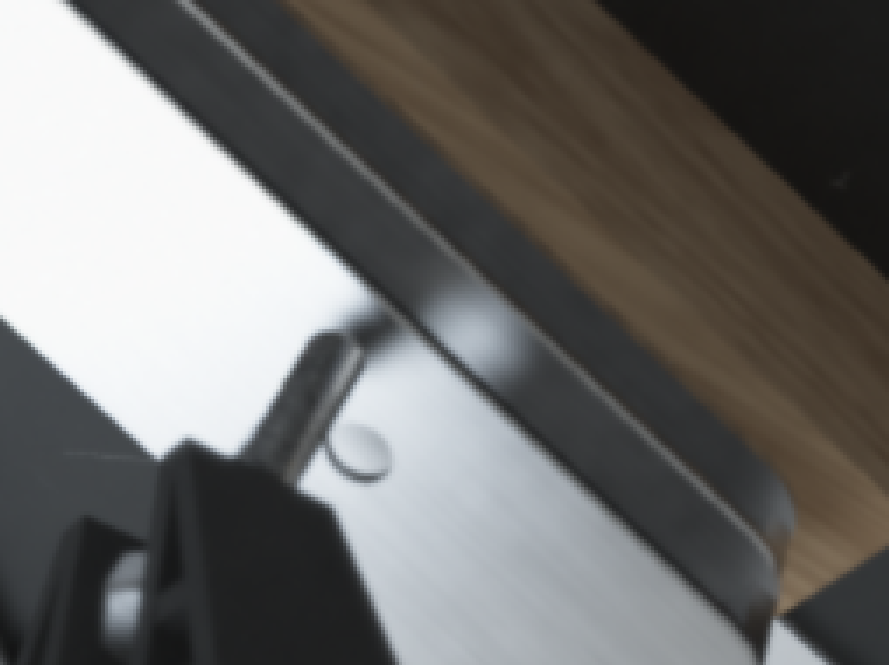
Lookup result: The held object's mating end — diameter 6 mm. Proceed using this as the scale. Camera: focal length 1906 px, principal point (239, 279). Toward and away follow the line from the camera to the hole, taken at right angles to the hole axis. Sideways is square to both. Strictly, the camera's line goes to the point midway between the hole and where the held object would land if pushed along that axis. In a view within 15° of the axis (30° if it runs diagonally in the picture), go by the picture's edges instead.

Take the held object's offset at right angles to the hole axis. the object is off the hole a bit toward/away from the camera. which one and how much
toward, 8 mm
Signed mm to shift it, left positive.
-6 mm
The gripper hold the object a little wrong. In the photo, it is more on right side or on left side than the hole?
Left side
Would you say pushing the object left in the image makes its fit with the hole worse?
Yes
